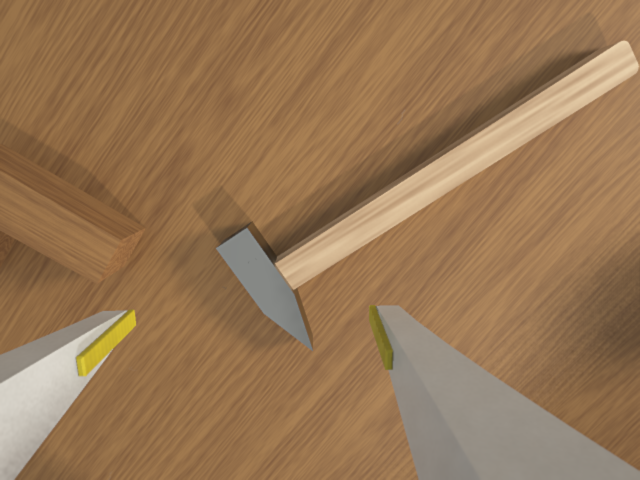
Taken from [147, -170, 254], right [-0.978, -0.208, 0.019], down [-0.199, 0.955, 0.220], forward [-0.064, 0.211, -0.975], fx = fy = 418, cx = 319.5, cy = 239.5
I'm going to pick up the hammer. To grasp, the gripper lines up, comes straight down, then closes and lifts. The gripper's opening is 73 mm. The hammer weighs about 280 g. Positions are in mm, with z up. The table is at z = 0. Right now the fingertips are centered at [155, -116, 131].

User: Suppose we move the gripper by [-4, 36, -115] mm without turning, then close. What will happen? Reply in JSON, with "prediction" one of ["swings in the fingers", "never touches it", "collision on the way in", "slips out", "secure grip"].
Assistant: {"prediction": "secure grip"}
